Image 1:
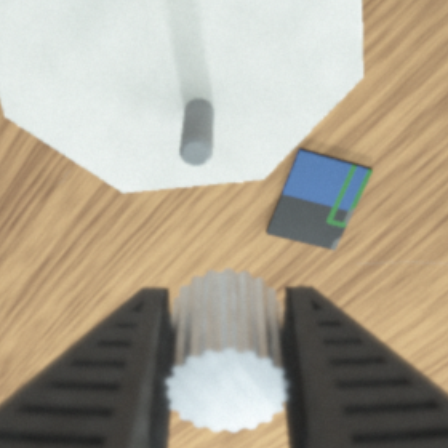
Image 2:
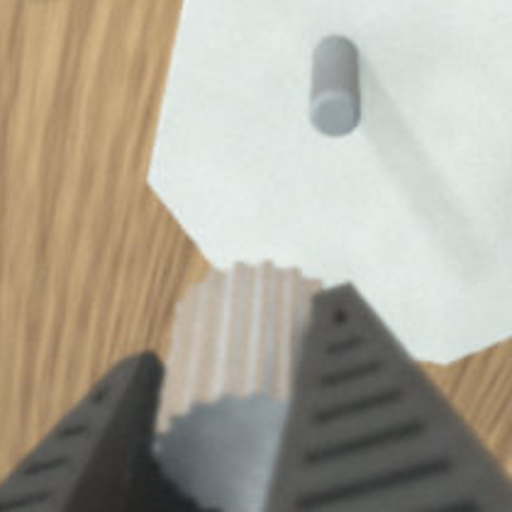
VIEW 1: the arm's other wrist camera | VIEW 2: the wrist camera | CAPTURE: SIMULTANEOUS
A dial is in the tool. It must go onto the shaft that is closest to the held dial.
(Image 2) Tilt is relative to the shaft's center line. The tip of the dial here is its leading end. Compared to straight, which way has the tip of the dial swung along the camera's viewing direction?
Toward the camera
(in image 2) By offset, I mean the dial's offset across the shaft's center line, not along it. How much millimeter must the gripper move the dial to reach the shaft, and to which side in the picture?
7.4 mm to the right
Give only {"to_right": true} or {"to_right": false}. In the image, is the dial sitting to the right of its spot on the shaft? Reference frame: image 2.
{"to_right": false}
